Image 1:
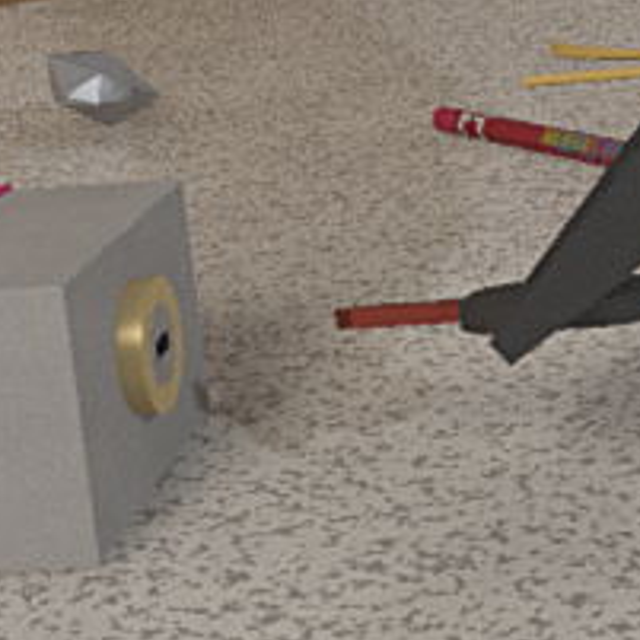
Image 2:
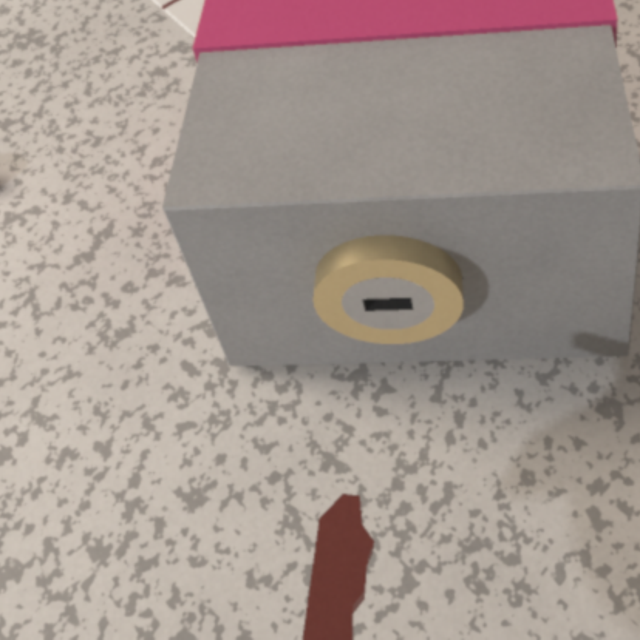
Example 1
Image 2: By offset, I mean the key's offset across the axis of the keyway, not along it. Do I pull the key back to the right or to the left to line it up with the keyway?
right
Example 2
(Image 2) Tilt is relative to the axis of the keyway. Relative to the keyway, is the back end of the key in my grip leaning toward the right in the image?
No
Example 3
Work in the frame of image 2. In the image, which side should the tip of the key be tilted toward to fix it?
Left
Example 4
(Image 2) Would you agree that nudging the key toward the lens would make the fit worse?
Yes
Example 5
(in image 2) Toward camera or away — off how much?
2.8 mm toward the camera.
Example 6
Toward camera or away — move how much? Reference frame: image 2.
2.8 mm away from the camera.
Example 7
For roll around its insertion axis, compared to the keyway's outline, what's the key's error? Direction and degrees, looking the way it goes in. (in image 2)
Clockwise 10°
